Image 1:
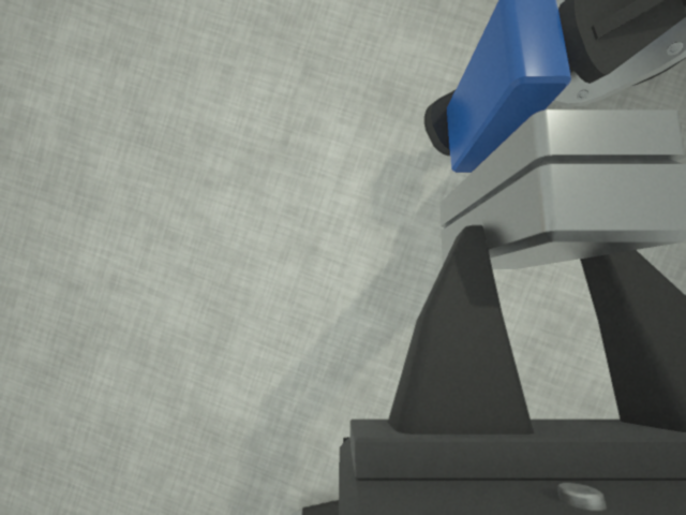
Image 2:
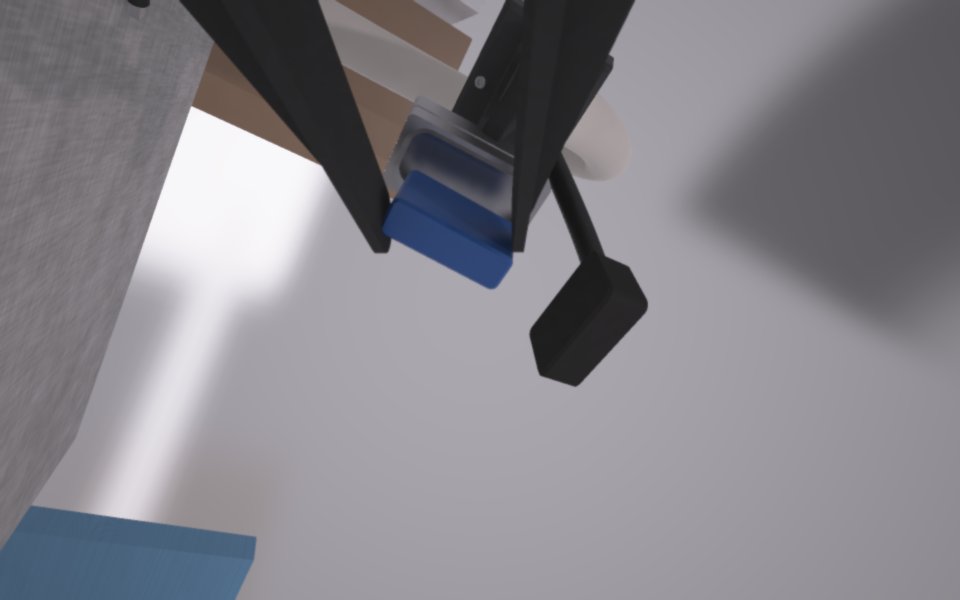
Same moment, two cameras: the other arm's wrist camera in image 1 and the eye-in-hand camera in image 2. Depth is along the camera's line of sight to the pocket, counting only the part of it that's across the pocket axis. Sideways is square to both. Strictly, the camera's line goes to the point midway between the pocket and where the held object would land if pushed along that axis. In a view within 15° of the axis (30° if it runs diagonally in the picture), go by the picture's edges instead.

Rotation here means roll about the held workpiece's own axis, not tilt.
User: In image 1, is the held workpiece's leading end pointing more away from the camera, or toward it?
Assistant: Toward

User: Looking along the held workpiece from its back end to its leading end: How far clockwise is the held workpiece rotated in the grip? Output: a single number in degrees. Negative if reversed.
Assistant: 30.0
